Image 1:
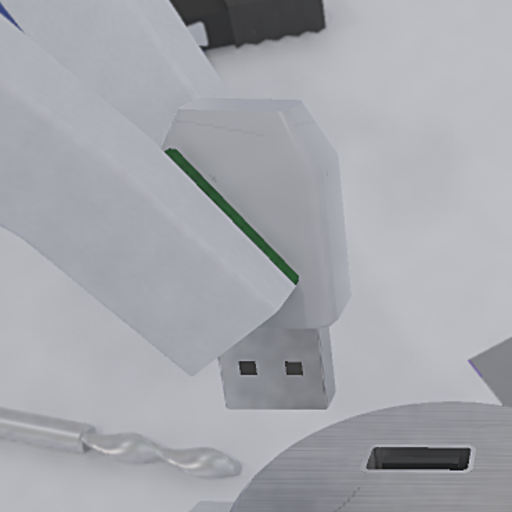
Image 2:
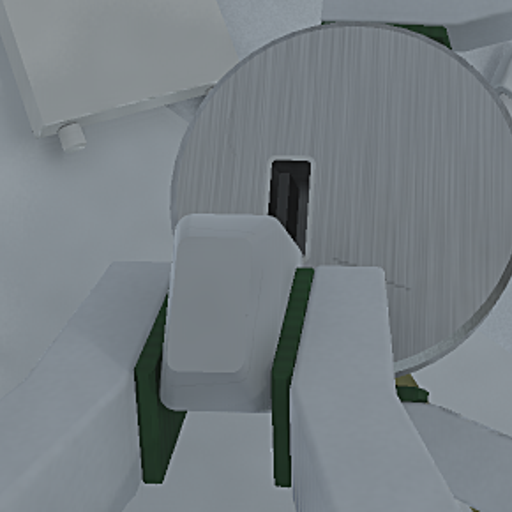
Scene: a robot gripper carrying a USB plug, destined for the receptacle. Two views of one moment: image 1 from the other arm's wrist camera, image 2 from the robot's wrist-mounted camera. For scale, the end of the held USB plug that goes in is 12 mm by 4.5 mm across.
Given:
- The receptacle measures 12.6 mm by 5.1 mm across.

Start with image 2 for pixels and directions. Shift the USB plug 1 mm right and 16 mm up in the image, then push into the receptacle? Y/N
Yes. It's already straight, so go ahead.
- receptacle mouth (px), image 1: [419, 458]
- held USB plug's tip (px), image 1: [282, 401]
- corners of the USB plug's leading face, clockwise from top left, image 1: [238, 391], [336, 392], [328, 410], [225, 410]
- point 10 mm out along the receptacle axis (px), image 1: [415, 389]
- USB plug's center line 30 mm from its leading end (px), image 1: [249, 157]
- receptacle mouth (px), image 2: [288, 208]
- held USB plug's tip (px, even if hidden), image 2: [267, 334]
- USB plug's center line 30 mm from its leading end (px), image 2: [221, 309]
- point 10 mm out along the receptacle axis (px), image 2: [278, 193]
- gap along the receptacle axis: 8 mm
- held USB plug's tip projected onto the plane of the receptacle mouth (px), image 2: [276, 339]
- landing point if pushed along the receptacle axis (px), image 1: [290, 456]
